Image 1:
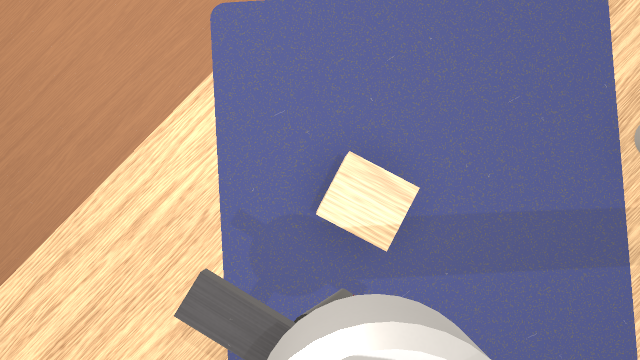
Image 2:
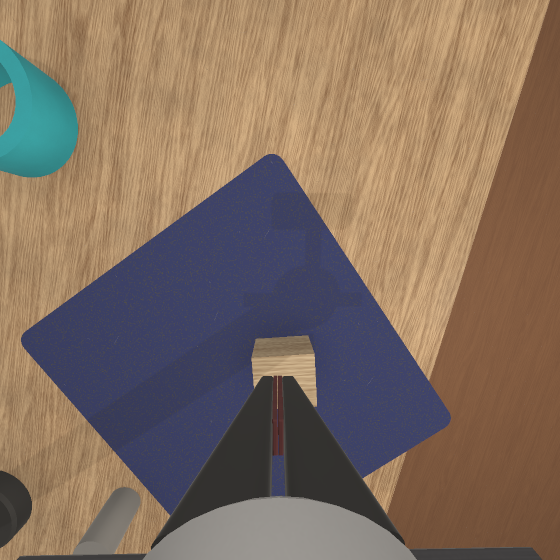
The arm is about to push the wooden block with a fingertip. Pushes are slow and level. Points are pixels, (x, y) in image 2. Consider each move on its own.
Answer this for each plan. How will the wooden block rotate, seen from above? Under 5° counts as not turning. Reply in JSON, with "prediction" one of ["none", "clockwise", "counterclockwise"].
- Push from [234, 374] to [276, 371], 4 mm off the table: {"prediction": "counterclockwise"}
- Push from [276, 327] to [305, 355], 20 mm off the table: {"prediction": "clockwise"}
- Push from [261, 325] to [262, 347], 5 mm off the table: {"prediction": "counterclockwise"}
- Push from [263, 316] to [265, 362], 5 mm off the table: {"prediction": "counterclockwise"}
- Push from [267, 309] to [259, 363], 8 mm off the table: {"prediction": "counterclockwise"}
